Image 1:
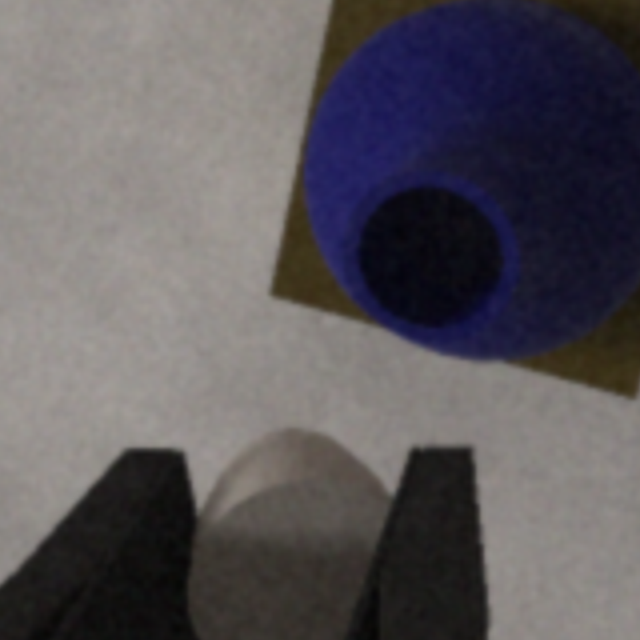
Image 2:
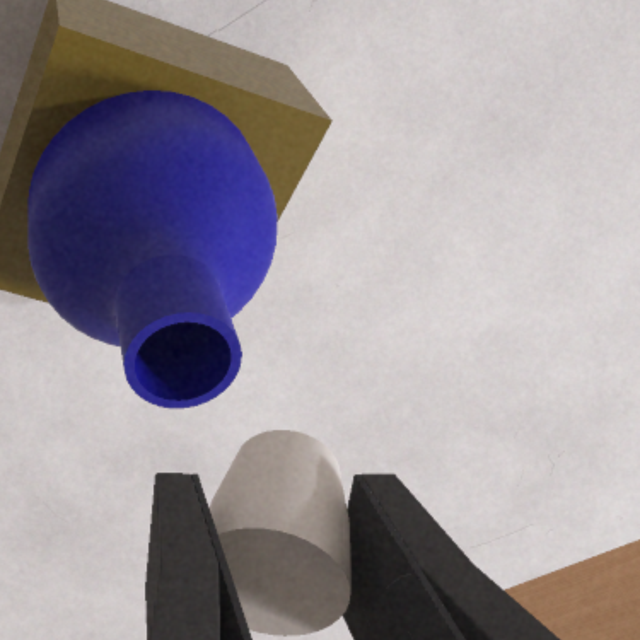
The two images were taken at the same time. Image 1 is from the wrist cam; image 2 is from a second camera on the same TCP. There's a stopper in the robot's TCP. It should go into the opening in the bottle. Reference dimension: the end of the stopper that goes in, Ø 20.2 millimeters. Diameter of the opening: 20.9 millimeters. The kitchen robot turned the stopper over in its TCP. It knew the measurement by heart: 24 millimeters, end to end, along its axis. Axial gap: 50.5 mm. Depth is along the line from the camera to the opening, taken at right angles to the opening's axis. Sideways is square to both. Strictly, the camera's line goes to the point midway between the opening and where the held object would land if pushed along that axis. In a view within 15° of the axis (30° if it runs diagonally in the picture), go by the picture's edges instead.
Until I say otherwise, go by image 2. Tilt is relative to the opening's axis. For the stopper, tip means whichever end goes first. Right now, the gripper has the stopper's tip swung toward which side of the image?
Right
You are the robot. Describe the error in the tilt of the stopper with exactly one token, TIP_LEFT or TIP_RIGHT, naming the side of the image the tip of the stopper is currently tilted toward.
TIP_RIGHT
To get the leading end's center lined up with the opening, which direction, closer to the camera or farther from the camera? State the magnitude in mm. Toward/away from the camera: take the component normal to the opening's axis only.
Farther, 12 mm
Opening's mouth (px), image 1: (430, 258)
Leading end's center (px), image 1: (291, 497)
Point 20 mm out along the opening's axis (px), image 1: (402, 293)
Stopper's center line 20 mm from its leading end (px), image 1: (304, 569)
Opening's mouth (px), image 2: (182, 362)
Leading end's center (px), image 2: (286, 469)
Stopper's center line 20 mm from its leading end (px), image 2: (271, 562)
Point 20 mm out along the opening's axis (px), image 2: (197, 421)
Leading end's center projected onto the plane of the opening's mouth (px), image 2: (226, 302)
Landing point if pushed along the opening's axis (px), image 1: (388, 359)
